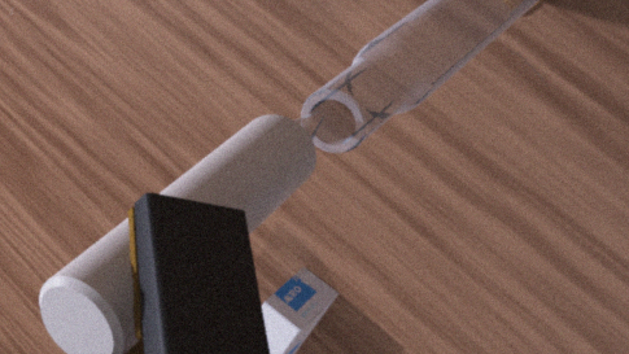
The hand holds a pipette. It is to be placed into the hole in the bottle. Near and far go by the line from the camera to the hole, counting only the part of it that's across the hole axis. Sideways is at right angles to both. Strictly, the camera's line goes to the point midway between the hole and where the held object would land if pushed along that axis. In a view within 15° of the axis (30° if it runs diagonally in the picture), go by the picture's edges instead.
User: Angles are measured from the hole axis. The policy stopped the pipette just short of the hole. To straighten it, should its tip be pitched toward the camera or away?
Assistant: Its tip should be pitched toward the camera.
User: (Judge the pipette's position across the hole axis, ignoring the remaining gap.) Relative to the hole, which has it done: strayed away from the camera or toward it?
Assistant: away
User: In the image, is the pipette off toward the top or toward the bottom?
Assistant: Top
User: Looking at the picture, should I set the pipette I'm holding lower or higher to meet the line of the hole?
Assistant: lower
